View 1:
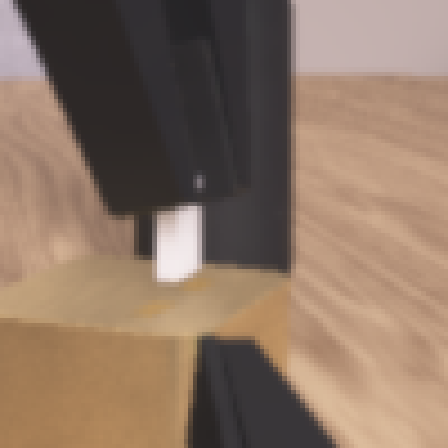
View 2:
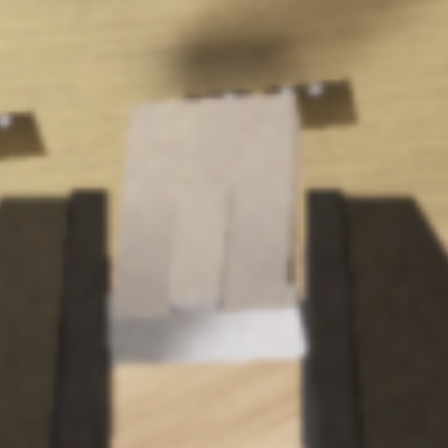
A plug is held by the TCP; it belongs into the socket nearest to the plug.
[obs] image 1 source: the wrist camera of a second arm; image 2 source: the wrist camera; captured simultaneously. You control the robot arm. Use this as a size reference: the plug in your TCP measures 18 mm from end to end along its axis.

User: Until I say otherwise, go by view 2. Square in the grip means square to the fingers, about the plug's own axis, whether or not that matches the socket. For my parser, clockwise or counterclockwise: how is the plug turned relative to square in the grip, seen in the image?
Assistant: counterclockwise

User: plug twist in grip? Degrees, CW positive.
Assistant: -9°

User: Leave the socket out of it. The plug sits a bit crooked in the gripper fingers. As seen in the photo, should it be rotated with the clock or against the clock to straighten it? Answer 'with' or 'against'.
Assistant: with

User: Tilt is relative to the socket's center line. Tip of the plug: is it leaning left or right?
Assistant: Right.

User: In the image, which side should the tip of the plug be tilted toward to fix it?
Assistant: Left

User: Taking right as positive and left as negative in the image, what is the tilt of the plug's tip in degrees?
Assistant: 2°

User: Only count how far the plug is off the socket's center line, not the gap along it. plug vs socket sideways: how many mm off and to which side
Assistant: 3.7 mm, left

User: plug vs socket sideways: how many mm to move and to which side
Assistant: 3.7 mm, right

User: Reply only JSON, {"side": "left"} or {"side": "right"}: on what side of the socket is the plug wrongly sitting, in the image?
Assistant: {"side": "left"}

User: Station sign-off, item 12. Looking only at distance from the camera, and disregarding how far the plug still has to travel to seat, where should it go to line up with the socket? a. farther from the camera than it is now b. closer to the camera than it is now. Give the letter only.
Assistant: a

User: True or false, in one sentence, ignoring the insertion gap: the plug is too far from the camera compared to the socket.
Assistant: False, it is not too far from the camera.
